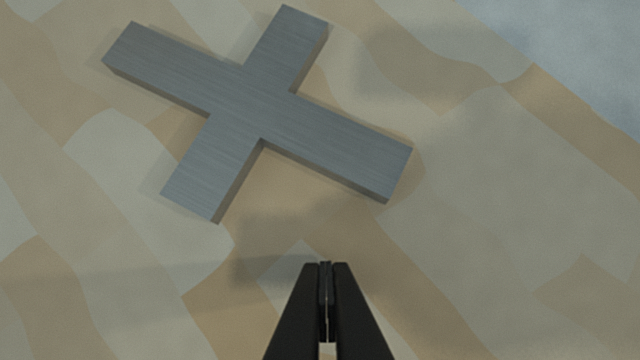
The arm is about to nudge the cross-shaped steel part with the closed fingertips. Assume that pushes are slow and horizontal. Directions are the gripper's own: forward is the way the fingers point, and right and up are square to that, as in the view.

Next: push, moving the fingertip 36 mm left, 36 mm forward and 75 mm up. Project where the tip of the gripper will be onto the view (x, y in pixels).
(240, 83)

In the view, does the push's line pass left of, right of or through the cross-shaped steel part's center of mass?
Through it

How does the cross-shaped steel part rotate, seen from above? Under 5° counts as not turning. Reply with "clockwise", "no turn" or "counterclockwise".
no turn
